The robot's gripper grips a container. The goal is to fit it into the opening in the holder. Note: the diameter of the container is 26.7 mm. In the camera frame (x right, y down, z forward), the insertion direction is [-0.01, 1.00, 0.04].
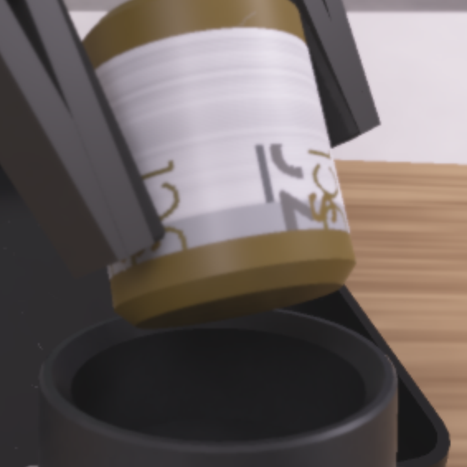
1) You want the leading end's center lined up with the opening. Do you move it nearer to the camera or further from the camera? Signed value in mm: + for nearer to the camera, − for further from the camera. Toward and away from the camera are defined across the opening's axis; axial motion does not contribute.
0.9
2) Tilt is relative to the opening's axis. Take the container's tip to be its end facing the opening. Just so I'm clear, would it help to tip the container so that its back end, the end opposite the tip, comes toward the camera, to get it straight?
Yes
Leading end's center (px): (239, 306)
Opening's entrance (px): (218, 362)
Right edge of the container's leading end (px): (341, 287)
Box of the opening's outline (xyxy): [70, 312, 366, 430]
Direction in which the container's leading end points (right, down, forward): [0.18, 0.91, -0.38]
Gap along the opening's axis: 5.8 mm
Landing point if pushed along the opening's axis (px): (238, 359)
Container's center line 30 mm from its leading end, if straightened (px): (243, 29)
